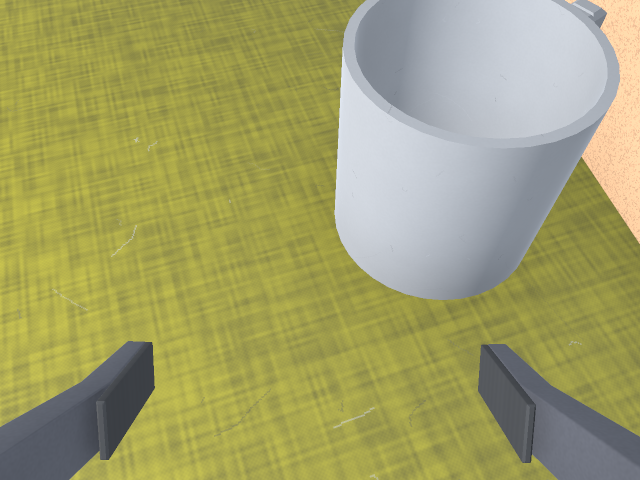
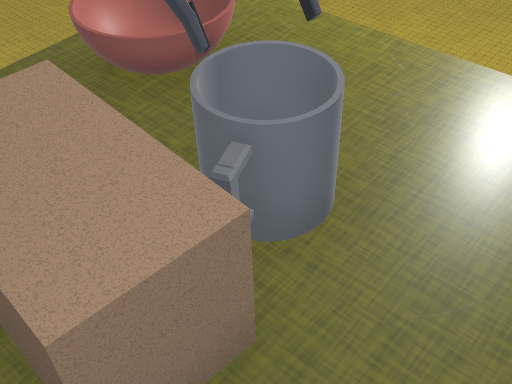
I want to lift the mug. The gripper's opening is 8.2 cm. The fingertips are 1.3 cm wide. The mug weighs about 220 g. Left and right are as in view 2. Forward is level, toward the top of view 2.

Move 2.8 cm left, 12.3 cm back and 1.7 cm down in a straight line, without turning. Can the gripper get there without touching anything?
No
